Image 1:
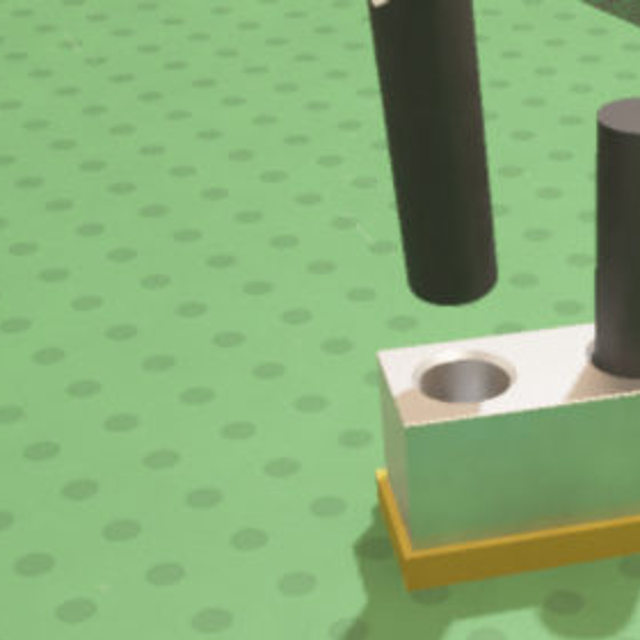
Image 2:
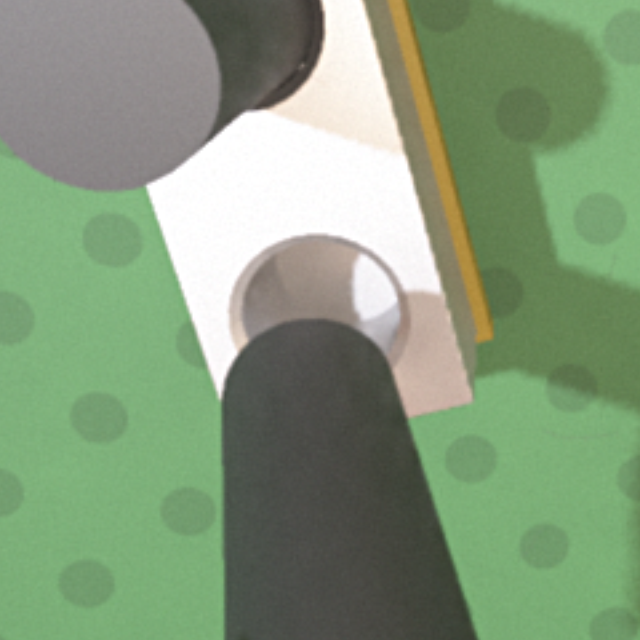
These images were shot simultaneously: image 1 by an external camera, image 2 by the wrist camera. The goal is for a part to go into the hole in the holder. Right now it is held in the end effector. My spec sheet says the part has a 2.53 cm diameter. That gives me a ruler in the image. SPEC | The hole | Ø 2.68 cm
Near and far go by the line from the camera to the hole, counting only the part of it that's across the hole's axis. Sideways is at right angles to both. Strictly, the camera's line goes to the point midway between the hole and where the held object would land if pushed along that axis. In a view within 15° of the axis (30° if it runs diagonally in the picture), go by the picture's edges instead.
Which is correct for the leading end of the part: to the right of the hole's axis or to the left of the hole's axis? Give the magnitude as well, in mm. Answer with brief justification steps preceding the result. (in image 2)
Tip at [310, 396], hole at [319, 319]
Gap along the axis ≈ 33.1 mm
Pushed straight in, it lands at [335, 329]
Its miss has a component of 18.1 px to the right
Scale that way ≈ 5.94 px/mm
Offset = 18.1 / 5.94 = 3.0 mm
=> 3.0 mm right
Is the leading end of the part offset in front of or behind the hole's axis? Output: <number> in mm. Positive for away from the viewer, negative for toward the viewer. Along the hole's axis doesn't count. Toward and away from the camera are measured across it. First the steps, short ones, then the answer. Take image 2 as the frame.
Image 2: tip at [310, 396], hole at [319, 319]
Image 1: tip at [452, 277], hole at [464, 376]
Let g be the gap along the axis, d the offset away from image 2's camera, and s the offset to the right in image 2
s ≈ 3.0 mm
In image 2 it looks 11.4 mm out along the axis: 0.32 g + 0.95 d - 0.02 s = 11.4
In image 1 it looks 27.2 mm out along the axis: 0.86 g + 0.21 d - 0.47 s = 27.2
Solving: g = 33.0 mm, d = 0.9 mm
=> 0.9
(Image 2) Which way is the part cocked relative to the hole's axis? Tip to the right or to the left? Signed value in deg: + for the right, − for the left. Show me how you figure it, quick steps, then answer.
Tip at [310, 396]
50 mm back along its center line: [337, 562]
If it were straight, that would be at [253, 549]
The difference has a component of 83.6 px to the right
At about 8.81 px/mm, that's 83.6 / 8.81 = 9.5 mm
Its tail end leans asin(9.5 / 50) = 11° that way, so its tip points to the left
=> -11
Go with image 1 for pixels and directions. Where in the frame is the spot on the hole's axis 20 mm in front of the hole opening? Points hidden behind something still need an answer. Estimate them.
[462, 314]
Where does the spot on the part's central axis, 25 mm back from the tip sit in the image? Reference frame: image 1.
[444, 202]
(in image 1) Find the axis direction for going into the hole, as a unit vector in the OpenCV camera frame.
[-0.03, 0.80, 0.59]
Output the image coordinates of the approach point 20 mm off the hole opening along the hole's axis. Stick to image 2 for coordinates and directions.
[304, 356]
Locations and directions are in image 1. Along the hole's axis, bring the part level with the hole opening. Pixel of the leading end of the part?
[457, 380]
